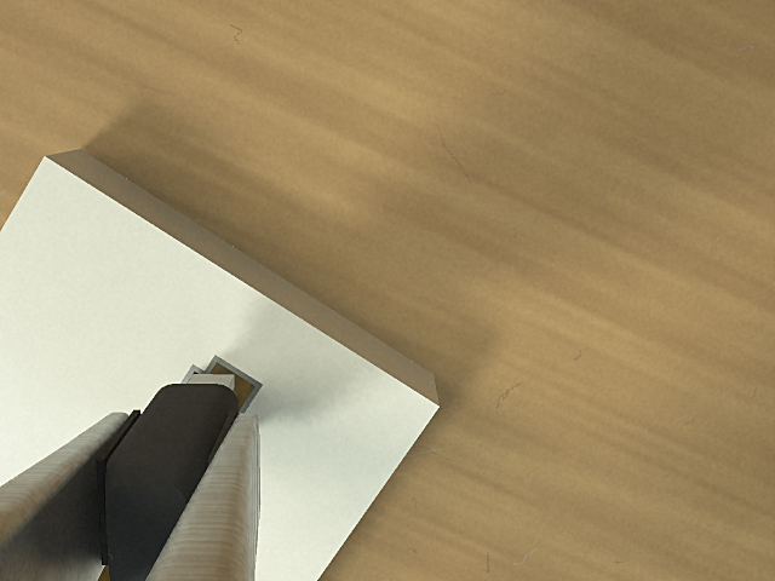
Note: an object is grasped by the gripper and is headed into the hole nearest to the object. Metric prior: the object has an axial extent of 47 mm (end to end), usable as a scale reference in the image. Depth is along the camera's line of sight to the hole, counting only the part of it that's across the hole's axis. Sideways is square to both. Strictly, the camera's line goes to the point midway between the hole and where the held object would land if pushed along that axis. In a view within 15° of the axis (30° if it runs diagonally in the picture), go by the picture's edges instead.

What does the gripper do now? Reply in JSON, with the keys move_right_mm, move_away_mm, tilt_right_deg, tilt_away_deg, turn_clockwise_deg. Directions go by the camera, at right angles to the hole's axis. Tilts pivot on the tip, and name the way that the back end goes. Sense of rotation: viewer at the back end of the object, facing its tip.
{"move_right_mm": 0.0, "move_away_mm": -0.3, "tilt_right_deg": 0, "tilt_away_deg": 0, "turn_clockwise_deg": 33}
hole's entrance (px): (216, 404)
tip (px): (214, 408)
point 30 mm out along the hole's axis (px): (179, 475)
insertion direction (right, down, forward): [0.00, -0.20, 0.98]
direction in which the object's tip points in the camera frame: [0.00, -0.20, 0.98]
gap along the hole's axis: 1 mm
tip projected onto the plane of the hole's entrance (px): (215, 406)
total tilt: 0 degrees
